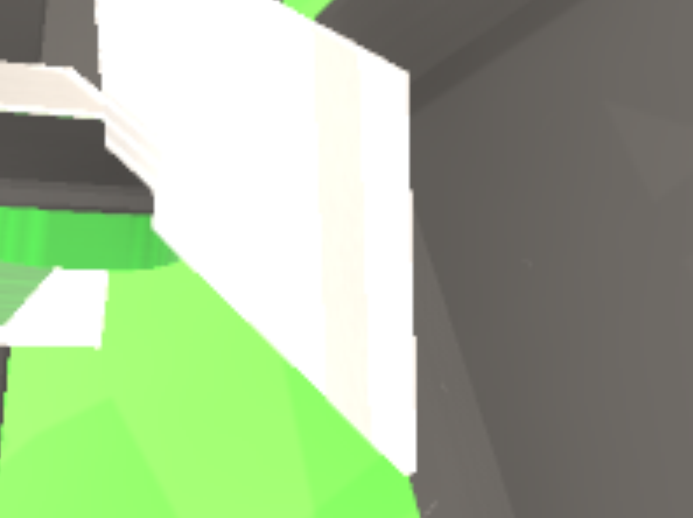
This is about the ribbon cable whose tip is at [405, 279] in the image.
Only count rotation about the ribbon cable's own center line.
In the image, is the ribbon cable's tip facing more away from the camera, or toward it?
toward
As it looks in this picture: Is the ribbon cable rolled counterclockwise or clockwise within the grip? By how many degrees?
counterclockwise, 10 degrees
